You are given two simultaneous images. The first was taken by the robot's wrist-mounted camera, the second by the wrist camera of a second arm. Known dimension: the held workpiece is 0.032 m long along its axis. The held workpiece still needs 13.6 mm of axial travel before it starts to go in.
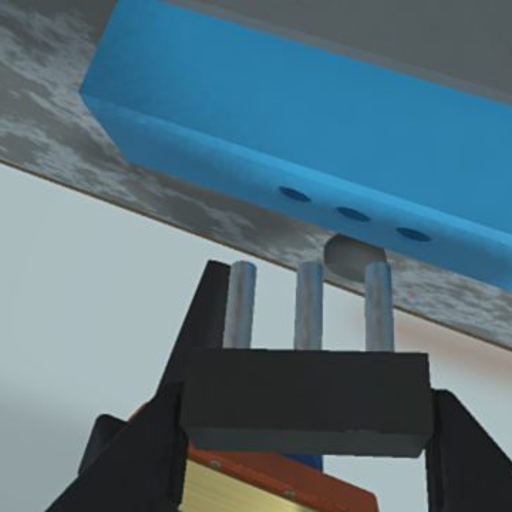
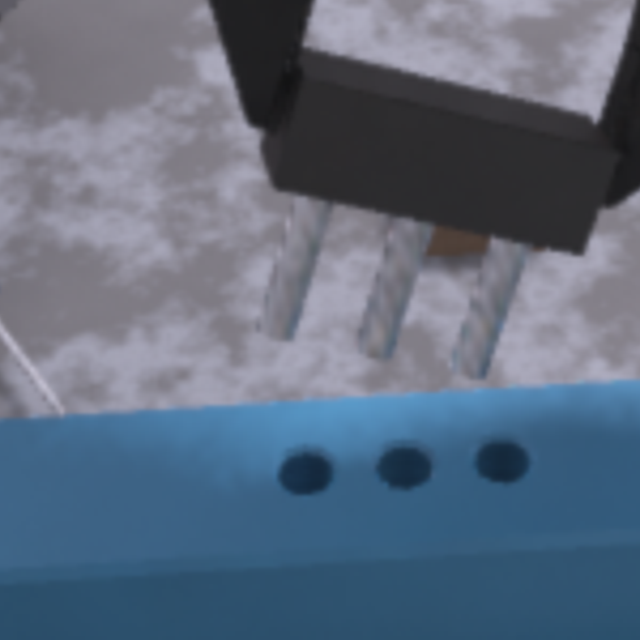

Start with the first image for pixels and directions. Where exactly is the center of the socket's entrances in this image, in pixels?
(352, 217)
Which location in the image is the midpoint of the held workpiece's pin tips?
(310, 268)
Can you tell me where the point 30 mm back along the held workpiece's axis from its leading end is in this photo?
(305, 429)
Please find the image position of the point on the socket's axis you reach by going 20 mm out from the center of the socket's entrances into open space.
(315, 313)
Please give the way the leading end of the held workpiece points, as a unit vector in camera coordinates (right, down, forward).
[0.06, -0.89, 0.44]
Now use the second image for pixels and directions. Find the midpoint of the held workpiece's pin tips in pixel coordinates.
(372, 351)
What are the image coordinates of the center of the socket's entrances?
(404, 463)
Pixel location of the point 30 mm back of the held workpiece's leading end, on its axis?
(447, 115)
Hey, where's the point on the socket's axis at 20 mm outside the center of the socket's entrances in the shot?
(403, 346)
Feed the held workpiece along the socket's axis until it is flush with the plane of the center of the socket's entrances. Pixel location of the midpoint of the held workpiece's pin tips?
(374, 429)
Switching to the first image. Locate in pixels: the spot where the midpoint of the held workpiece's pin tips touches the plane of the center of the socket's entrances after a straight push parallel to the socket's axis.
(336, 200)
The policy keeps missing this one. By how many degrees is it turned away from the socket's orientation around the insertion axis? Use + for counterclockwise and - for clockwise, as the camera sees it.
2°
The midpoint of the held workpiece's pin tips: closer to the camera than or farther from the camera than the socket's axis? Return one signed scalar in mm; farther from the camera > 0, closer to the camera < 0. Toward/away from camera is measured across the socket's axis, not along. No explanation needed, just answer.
-5.6
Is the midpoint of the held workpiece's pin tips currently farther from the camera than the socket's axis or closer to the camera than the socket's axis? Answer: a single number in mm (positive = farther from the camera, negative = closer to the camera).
-5.6
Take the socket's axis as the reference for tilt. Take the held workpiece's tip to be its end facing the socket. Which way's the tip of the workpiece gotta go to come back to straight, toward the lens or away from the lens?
Toward
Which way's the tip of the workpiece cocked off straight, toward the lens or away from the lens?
Away
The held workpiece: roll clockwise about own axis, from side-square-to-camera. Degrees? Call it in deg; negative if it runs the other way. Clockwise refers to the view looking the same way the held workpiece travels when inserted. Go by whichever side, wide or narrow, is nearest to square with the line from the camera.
-1
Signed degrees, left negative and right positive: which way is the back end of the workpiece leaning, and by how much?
+17°
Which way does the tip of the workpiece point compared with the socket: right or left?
Left
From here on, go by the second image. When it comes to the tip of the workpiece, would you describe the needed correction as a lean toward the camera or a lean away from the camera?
Away
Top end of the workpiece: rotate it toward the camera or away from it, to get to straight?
Toward
